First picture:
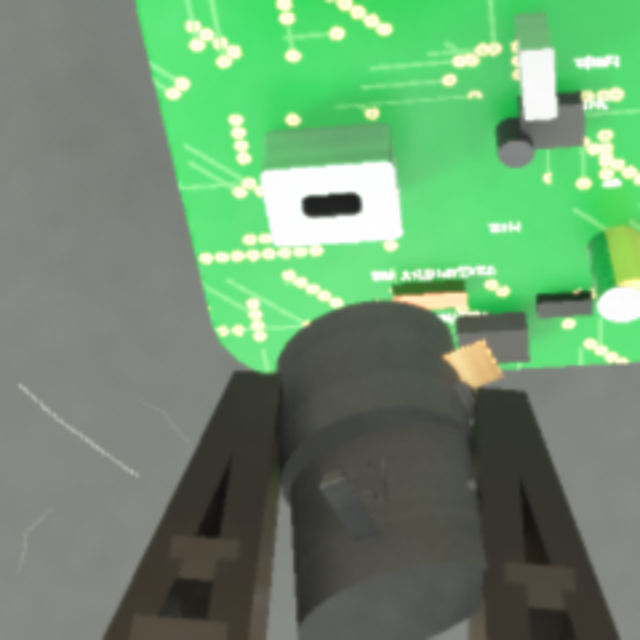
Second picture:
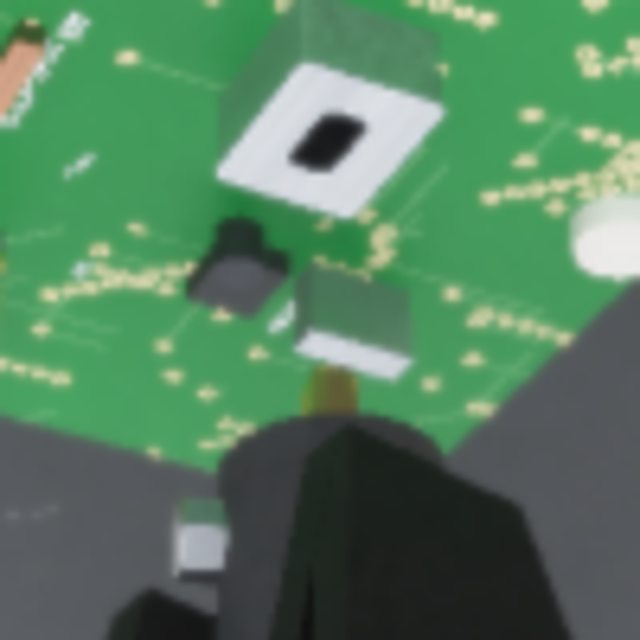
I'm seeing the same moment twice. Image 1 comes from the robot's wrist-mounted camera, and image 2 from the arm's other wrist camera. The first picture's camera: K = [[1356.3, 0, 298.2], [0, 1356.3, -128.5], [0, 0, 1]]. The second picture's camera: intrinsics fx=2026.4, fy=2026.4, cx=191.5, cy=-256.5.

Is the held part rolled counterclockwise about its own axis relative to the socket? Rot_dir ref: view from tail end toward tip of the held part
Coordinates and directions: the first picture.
yes
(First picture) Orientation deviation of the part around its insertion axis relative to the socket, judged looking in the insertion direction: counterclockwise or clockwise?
counterclockwise
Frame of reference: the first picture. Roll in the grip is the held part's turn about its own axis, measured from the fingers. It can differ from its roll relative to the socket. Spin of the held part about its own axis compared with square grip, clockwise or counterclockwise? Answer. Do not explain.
counterclockwise
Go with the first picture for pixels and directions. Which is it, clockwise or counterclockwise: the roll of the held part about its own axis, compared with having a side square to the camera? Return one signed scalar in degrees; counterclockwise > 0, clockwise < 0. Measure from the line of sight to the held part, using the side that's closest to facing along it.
19
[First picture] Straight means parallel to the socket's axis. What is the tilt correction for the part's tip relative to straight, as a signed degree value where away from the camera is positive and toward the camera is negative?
-4°
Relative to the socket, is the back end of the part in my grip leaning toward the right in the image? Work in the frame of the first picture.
Yes
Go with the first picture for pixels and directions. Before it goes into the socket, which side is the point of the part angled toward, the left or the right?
It's angled toward the left.
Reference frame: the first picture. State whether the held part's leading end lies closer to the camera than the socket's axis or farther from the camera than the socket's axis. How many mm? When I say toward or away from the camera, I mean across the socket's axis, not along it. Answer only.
closer, 2 mm
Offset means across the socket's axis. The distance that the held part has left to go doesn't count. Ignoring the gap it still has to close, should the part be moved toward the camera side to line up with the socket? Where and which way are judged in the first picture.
No
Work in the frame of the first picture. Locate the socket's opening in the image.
(331, 205)
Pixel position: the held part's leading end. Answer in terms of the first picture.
(358, 317)
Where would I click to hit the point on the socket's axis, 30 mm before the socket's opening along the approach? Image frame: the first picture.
(325, 444)
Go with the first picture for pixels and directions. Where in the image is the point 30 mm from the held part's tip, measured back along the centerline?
(394, 599)
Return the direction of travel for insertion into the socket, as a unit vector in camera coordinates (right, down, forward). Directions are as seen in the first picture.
[0.04, -0.50, 0.86]
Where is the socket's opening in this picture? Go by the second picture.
(327, 143)
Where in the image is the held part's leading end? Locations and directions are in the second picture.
(327, 385)
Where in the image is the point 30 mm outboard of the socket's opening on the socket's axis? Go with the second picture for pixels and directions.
(338, 558)
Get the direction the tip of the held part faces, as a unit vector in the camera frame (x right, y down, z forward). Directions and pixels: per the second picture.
[0.01, -0.75, 0.67]
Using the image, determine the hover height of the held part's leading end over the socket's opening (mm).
17 mm
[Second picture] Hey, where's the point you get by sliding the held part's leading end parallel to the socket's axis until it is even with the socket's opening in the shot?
(322, 172)
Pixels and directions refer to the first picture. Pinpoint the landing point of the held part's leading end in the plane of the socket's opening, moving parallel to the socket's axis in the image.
(358, 195)
